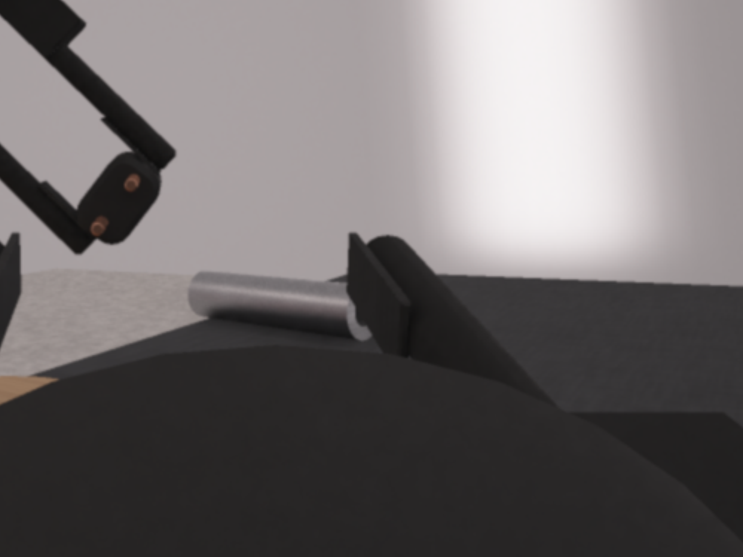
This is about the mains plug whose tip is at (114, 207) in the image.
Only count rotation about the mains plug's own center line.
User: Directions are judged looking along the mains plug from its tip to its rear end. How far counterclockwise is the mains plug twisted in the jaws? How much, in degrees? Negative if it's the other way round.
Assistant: 6
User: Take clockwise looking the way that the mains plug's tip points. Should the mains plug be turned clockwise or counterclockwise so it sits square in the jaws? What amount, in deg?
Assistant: Counterclockwise, 6 degrees
